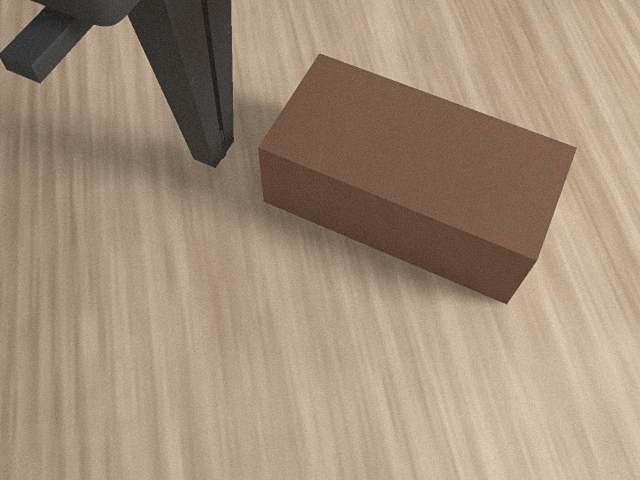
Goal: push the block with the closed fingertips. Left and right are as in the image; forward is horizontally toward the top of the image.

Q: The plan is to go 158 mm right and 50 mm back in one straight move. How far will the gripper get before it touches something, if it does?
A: About 21 mm
